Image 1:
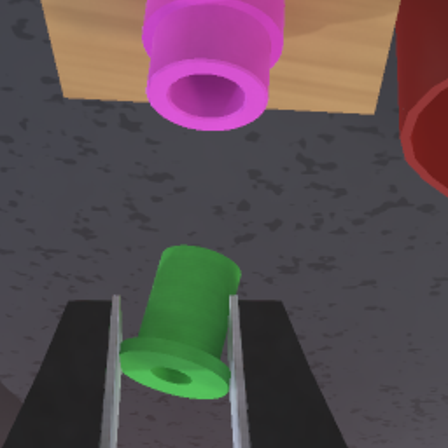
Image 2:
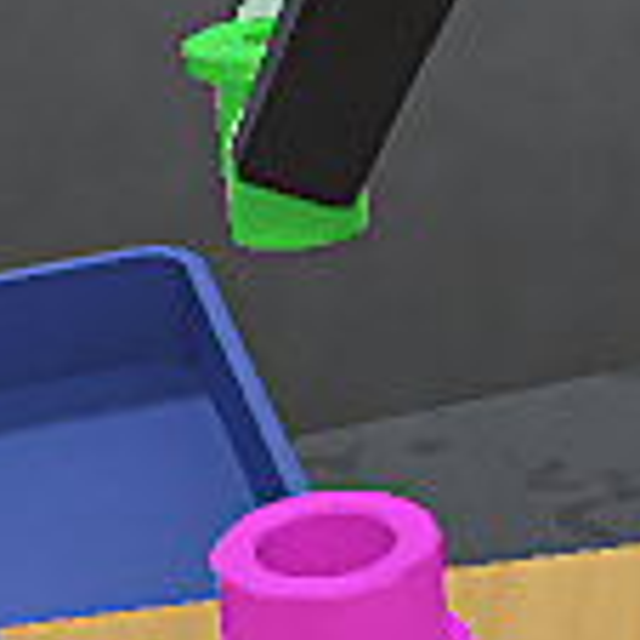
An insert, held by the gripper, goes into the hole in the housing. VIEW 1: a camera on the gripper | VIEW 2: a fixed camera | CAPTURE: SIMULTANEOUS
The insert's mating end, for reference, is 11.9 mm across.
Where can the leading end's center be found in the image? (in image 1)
[201, 265]
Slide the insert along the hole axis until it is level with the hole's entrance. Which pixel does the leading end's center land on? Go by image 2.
[339, 548]
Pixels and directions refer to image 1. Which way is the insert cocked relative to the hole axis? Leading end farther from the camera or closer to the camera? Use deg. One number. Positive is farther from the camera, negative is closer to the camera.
-1
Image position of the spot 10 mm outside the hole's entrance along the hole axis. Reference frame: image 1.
[201, 149]
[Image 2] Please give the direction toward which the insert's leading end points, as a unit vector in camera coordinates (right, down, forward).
[0.11, 0.97, 0.23]
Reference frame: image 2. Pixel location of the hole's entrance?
[325, 542]
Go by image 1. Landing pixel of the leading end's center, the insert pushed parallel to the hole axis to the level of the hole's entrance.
[216, 94]
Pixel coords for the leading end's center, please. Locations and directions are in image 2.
[301, 229]
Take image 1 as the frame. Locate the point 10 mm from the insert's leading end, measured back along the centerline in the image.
[184, 328]
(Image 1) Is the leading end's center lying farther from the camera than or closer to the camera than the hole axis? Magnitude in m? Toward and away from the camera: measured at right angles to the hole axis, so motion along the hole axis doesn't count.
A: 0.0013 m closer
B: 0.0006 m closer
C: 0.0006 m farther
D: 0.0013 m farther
A
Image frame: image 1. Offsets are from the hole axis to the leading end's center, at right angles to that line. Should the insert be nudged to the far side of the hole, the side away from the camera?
Yes
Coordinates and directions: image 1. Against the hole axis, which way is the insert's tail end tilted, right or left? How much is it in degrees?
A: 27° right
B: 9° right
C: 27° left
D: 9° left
D
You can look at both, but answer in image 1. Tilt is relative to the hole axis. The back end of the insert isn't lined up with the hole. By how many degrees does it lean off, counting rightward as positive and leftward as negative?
-9°
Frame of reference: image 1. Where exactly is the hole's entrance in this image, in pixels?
[206, 98]
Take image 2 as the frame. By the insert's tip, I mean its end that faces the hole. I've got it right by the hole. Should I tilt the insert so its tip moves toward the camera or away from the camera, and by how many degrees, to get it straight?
Tip away from the camera, 9°
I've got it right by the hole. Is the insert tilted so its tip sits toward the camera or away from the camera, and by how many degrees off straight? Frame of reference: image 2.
Tip toward the camera, 9°
